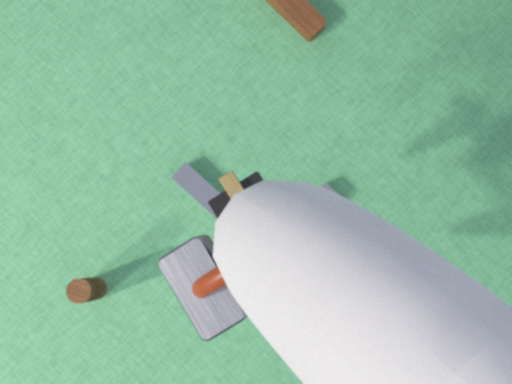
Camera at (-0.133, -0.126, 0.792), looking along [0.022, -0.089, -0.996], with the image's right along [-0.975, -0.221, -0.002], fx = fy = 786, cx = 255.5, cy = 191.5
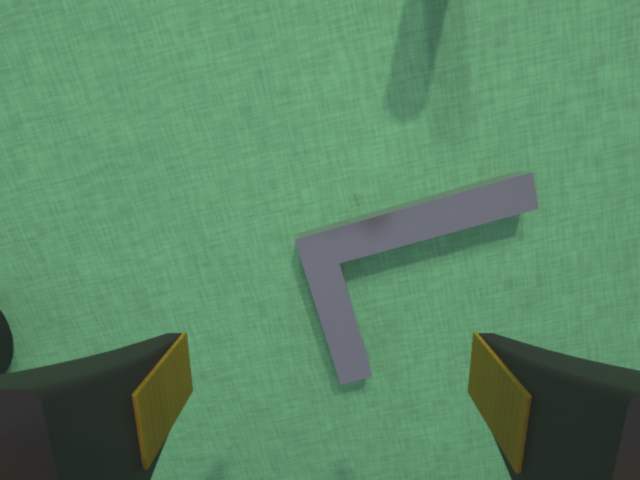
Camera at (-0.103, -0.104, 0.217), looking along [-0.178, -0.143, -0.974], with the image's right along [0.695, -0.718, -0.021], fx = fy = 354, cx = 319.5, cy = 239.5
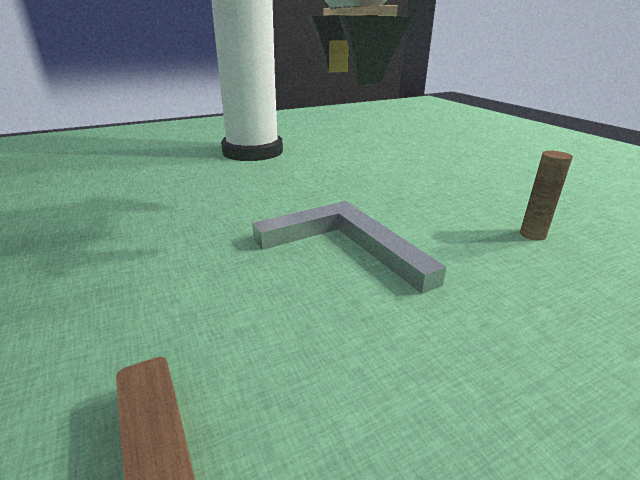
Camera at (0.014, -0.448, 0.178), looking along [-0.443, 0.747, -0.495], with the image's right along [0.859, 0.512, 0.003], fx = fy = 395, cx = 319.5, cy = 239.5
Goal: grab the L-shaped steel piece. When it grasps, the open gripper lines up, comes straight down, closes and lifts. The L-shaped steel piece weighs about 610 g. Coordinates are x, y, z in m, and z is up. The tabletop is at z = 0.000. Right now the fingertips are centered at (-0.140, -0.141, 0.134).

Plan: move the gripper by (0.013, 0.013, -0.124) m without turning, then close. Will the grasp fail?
Yes.
